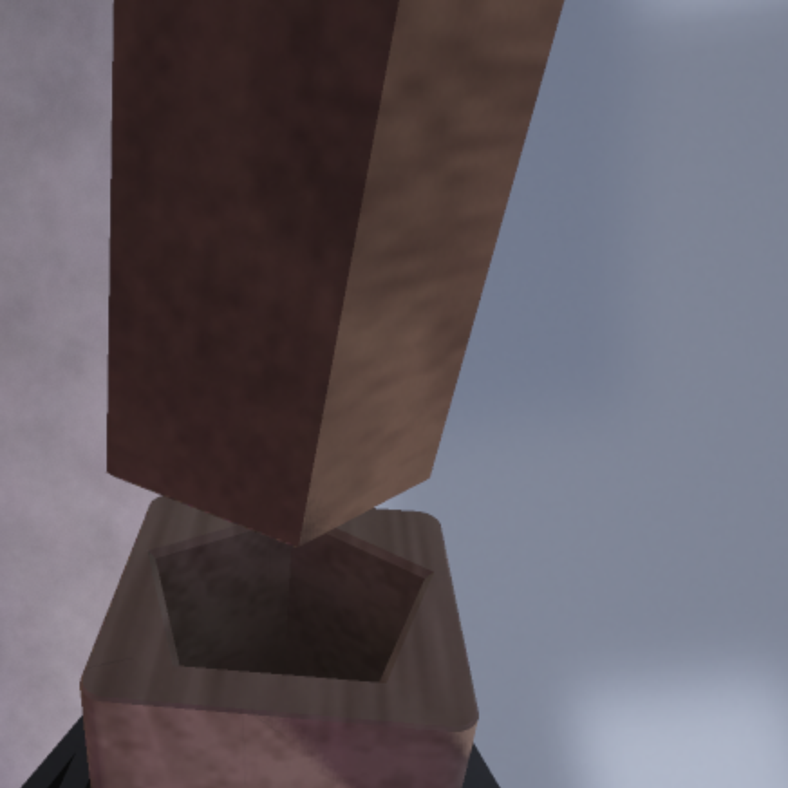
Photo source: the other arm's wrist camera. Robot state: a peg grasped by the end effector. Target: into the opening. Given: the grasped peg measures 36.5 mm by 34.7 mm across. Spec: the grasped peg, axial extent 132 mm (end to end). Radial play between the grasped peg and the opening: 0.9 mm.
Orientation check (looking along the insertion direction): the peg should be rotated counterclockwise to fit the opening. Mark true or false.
True

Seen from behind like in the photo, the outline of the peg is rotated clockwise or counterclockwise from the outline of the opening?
clockwise

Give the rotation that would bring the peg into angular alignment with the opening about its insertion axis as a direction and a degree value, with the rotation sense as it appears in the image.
anticlockwise 22 deg

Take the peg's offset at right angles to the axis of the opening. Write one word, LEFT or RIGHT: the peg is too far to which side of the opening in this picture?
LEFT

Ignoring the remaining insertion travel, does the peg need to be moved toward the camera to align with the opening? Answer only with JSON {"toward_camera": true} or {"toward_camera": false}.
{"toward_camera": false}

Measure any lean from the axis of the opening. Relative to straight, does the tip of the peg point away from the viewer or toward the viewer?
away

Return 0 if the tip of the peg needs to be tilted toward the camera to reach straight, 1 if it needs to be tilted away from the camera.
0

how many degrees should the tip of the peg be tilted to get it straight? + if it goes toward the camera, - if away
+3°

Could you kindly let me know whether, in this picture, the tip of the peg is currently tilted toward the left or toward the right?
The tip is tilted toward the left.

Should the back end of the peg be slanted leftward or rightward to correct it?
It should be slanted leftward.

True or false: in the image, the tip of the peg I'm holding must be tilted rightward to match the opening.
True
